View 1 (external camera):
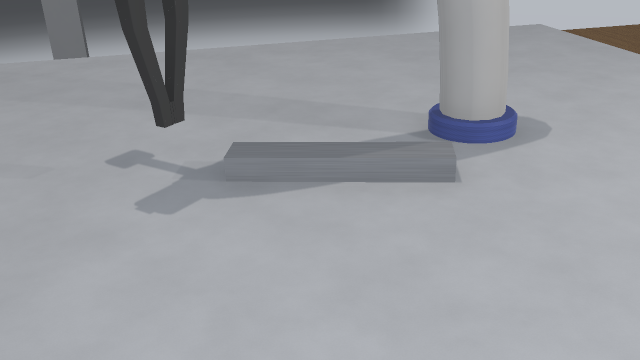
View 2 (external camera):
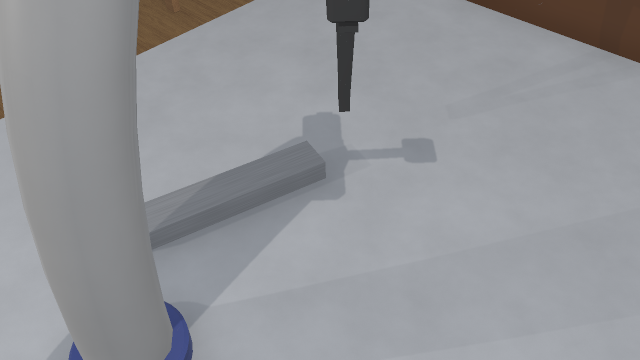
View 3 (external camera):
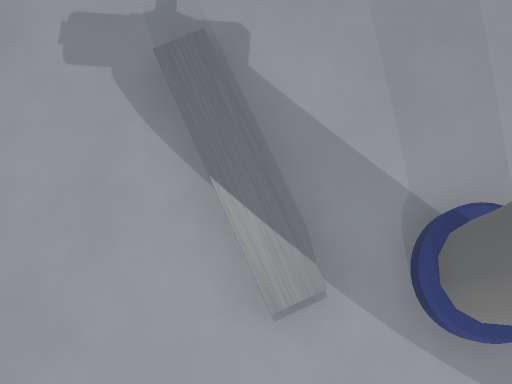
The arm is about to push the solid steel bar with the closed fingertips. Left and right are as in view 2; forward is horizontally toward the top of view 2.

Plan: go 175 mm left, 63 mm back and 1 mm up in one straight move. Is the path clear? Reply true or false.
true
